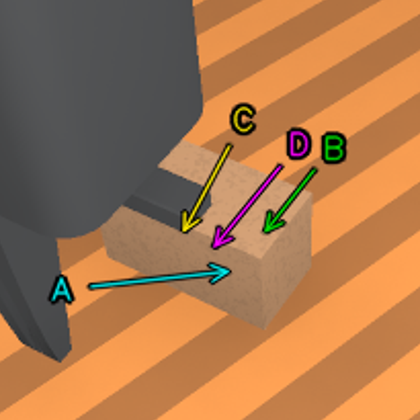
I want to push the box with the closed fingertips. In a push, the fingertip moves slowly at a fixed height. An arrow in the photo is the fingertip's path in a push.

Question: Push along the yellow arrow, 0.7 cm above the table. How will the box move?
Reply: It slides, and turns counterclockwise by about 15° (seen from above).

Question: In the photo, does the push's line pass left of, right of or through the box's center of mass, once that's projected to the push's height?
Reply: Left of it

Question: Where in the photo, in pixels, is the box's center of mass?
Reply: [204, 226]

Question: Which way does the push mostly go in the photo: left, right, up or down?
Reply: down
